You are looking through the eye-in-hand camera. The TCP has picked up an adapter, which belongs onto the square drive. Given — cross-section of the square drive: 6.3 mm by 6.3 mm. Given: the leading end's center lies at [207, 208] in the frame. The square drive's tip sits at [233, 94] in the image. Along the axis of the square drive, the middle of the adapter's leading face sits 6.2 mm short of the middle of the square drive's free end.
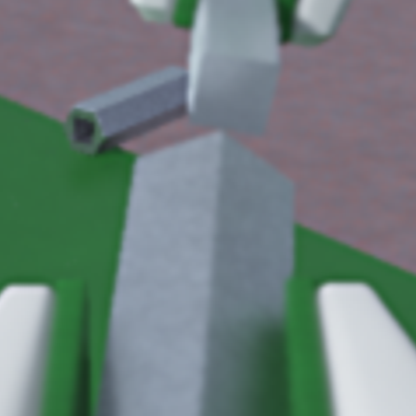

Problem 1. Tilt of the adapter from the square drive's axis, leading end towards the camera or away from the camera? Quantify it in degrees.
towards, 3.3°
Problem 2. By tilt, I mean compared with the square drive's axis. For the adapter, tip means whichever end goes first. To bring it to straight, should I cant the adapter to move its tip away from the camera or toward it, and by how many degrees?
Tip away from the camera, 3.3°
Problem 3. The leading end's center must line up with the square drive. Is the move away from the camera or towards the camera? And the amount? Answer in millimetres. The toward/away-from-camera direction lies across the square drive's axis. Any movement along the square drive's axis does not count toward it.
towards, 7.1 mm
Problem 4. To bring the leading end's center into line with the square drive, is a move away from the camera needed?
no
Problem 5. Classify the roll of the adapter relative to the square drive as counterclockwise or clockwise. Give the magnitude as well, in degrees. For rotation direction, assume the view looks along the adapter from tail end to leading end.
counterclockwise, 1.6°
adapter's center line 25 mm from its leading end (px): [192, 385]
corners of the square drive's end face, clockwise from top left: [201, 51], [280, 64], [264, 136], [187, 124]
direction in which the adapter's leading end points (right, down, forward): [0.14, -0.56, 0.82]
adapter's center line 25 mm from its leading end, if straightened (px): [203, 368]
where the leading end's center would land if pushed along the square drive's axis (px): [208, 175]
